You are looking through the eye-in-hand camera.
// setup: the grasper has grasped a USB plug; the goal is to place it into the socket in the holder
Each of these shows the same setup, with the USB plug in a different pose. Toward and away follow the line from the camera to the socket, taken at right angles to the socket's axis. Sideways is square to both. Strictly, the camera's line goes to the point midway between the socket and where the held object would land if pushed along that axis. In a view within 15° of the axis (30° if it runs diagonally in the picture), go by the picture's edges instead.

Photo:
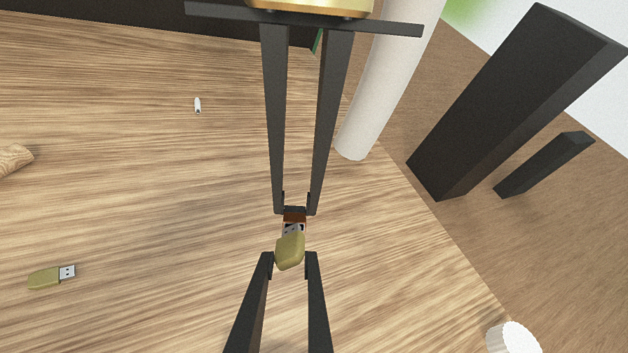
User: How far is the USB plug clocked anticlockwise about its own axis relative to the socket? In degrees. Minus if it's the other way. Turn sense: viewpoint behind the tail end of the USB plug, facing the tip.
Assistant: 31

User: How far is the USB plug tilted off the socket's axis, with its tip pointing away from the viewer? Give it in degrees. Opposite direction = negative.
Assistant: -3

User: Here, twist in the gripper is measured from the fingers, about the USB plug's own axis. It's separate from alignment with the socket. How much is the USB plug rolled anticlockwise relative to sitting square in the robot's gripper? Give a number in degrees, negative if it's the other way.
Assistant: 27

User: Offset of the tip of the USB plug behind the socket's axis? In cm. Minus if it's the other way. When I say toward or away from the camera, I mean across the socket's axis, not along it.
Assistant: -0.04

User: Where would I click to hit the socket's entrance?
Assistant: (294, 227)

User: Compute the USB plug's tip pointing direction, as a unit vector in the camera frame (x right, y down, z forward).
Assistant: [-0.02, -0.41, 0.91]

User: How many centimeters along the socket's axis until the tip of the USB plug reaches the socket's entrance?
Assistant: 0.20 cm

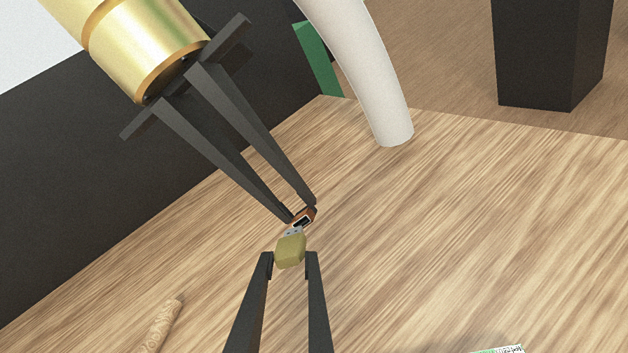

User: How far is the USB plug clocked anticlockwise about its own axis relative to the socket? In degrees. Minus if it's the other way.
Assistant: -19

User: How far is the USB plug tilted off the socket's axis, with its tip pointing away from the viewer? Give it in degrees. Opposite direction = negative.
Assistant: -5

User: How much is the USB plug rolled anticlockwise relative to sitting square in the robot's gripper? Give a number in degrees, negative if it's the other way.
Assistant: 20

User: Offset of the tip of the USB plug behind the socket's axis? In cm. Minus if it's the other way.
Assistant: 0.16

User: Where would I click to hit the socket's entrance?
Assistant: (301, 223)

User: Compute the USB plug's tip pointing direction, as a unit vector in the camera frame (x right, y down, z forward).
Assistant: [0.04, -0.35, 0.94]

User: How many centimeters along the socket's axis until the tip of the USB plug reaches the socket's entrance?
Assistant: 1.22 cm

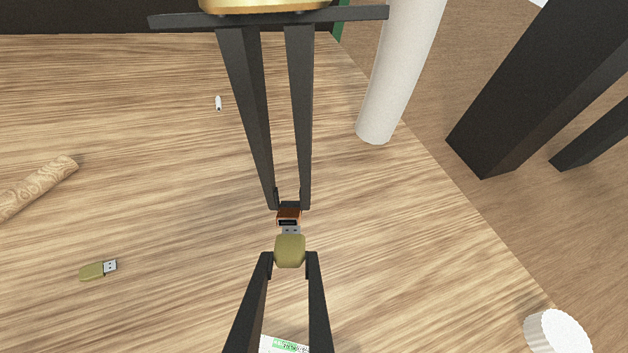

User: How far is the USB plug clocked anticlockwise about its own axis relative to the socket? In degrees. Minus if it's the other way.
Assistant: -2

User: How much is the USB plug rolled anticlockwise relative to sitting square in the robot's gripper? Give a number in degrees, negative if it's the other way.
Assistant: 0

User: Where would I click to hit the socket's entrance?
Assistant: (287, 222)

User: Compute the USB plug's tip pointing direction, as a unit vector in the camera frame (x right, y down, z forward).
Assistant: [-0.02, -0.41, 0.91]

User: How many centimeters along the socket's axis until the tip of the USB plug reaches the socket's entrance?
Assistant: 0.61 cm

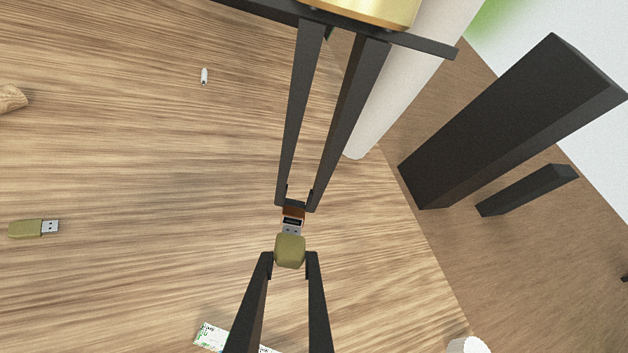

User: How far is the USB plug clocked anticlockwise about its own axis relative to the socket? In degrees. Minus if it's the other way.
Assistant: 1

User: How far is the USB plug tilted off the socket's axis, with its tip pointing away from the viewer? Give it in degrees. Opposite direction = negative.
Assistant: 0

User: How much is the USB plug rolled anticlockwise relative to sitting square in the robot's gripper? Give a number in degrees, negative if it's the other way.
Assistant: -13

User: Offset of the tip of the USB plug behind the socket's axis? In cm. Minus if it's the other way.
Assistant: 0.21

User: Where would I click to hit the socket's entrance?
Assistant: (292, 221)

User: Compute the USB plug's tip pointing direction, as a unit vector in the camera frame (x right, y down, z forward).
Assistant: [-0.03, -0.40, 0.92]

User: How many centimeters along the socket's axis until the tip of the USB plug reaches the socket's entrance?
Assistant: 0.53 cm

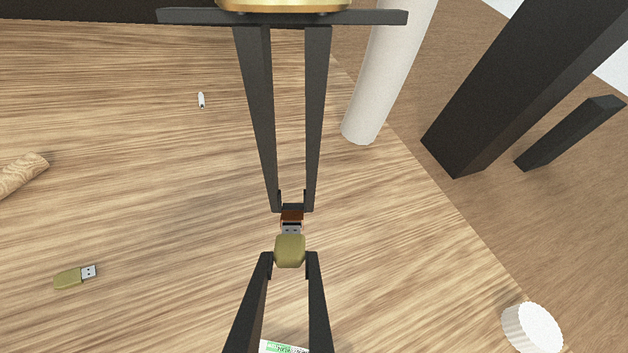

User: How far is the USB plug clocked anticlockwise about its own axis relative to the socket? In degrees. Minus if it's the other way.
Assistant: 0

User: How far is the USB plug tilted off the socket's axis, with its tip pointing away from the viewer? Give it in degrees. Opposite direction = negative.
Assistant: 0

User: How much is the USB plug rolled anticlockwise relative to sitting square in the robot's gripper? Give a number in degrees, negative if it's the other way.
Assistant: 0

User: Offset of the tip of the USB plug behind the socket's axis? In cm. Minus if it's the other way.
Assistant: 0.00

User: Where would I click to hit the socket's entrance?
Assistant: (291, 225)

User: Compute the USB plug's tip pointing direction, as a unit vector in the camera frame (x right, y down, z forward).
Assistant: [-0.02, -0.41, 0.91]

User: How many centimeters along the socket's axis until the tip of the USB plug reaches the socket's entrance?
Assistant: 0.31 cm

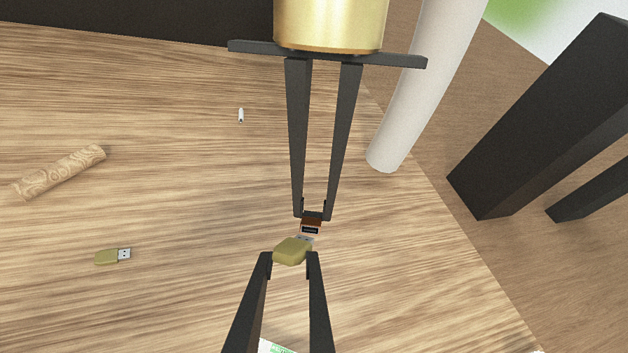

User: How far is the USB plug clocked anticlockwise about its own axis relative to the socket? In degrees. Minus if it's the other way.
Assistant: 1

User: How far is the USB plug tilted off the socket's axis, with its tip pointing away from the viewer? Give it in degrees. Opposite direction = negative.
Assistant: 8

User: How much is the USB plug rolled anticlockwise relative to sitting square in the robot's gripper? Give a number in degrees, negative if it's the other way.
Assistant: -7

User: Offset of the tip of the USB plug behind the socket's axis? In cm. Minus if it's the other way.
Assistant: -0.73

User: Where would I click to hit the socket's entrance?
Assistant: (309, 230)

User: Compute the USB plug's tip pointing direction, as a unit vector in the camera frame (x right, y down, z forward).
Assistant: [0.35, -0.12, 0.93]

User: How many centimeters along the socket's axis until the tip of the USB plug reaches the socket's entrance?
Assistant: 2.49 cm

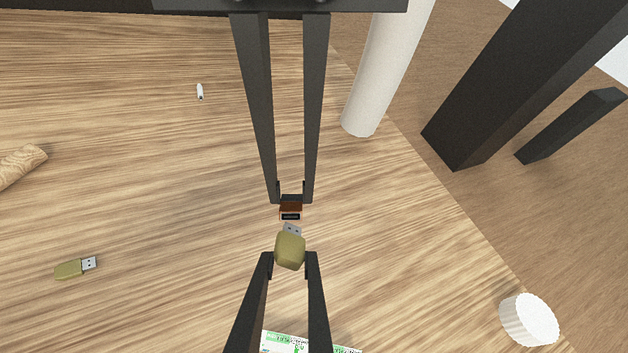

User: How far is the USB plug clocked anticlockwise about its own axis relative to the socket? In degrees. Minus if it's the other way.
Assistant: -25

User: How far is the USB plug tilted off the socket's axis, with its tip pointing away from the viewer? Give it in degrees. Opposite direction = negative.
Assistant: -1

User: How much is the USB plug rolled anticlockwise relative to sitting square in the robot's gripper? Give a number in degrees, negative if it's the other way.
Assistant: -25

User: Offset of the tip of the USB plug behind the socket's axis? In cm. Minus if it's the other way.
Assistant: 0.41

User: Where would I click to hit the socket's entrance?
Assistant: (290, 216)

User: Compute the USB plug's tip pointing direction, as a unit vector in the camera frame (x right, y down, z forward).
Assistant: [0.00, -0.45, 0.89]

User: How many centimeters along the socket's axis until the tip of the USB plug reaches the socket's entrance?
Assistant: 0.58 cm

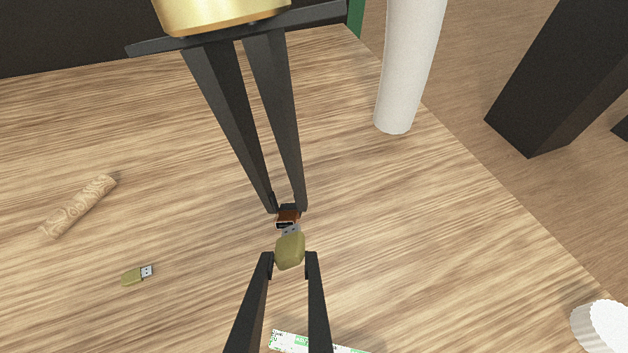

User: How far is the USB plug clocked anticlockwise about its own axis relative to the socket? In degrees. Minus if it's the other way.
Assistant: 15

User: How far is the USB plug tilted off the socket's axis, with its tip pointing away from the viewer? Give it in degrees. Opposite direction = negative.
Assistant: 4

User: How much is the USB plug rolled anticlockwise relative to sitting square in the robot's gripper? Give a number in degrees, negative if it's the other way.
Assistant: 24

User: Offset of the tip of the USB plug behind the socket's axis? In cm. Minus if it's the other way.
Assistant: -0.61

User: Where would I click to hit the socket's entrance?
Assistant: (284, 225)

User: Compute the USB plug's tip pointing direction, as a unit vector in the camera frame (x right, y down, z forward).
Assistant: [-0.02, -0.41, 0.91]

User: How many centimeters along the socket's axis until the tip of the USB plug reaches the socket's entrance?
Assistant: 0.80 cm
